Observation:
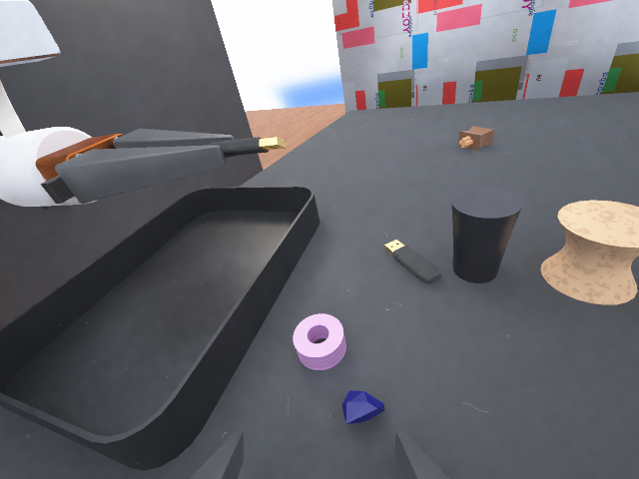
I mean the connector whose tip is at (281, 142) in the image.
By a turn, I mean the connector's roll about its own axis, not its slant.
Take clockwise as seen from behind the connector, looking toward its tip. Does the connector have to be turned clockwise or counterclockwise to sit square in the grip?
Clockwise

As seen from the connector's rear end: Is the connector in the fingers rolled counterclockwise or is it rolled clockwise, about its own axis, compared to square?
Counterclockwise
